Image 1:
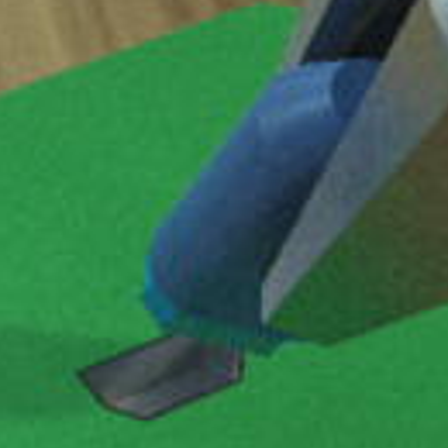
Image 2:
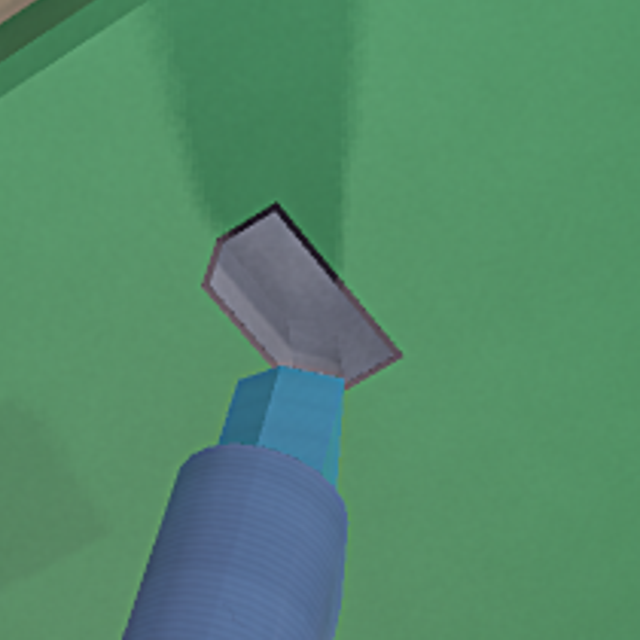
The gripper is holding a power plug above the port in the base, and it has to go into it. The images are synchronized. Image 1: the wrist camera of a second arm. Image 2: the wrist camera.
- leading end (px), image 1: (217, 311)
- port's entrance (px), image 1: (169, 371)
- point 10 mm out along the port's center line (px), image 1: (184, 312)
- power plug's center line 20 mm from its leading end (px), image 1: (291, 230)
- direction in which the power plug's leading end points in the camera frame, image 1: [-0.15, 0.37, 0.92]
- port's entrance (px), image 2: (293, 309)
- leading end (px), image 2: (288, 440)
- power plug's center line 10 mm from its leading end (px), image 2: (257, 554)
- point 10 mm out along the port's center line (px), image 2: (302, 390)
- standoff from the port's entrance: 12 mm
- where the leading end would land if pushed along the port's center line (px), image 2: (280, 341)
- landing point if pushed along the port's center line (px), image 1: (198, 382)

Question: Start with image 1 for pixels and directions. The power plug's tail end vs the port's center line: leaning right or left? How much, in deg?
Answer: right, 13.8°

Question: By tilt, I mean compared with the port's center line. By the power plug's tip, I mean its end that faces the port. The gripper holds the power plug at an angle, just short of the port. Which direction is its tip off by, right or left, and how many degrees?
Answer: Left, 13.8 degrees

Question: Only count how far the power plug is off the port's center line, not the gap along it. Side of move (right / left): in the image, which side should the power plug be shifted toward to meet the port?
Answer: Left

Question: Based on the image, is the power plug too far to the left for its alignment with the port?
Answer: No

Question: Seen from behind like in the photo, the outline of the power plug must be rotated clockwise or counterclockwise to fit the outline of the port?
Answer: counterclockwise

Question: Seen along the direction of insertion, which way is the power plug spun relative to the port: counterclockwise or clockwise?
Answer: It's spun clockwise.

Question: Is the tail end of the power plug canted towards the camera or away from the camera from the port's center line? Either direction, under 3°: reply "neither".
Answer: towards

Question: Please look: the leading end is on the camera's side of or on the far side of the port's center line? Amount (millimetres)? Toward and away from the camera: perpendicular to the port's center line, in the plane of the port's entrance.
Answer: camera's side, 1 mm
